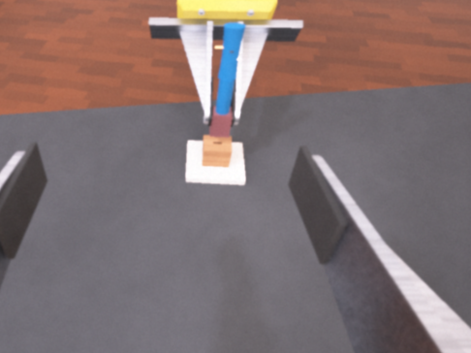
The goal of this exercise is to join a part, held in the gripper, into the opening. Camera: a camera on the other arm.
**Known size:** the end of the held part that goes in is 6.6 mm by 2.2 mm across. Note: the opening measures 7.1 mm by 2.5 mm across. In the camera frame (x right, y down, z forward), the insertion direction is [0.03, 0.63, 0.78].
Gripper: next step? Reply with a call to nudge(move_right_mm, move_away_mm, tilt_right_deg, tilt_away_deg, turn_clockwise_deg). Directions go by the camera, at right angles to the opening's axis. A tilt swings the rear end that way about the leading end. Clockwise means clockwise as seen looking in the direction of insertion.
nudge(0.0, 0.0, 0, 0, 0)
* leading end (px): (218, 136)
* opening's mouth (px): (217, 142)
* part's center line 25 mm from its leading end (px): (222, 111)
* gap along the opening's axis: 6.7 mm
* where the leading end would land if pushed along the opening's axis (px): (217, 142)
